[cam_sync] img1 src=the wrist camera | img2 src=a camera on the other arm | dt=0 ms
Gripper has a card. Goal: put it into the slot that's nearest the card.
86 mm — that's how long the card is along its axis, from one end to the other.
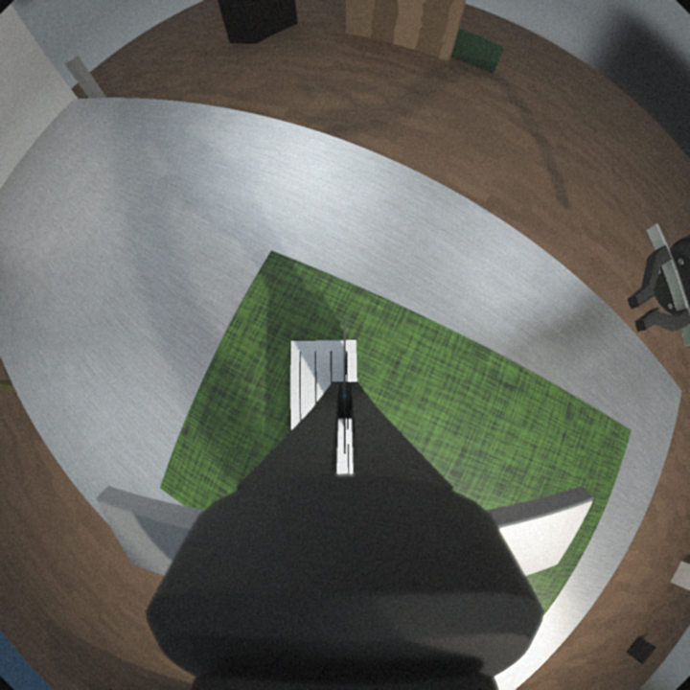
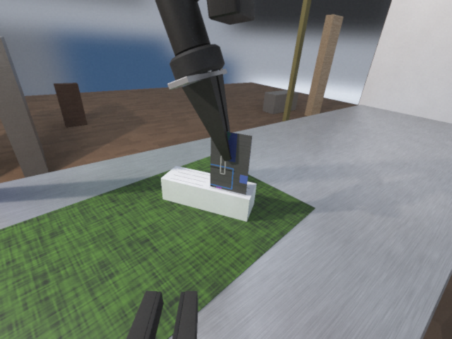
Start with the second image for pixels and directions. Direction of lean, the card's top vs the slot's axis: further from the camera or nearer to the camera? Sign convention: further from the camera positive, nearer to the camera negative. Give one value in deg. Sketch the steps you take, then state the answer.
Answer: If it were straight, the card would be seen about 57° from end-on
It's seen about 57° from end-on
Its top leans 57 - 57 = 0°
So: 0
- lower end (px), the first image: (345, 389)
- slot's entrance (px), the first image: (347, 390)
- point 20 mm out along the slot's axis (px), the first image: (347, 389)
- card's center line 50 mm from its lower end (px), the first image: (345, 387)
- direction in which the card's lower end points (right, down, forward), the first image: [0.00, 0.17, 0.99]
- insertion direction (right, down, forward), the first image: [0.00, 0.18, 0.98]
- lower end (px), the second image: (227, 190)
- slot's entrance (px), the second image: (227, 191)
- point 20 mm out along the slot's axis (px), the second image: (227, 179)
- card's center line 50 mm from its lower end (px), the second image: (229, 158)
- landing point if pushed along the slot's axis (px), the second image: (227, 191)
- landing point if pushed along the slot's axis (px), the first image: (345, 389)
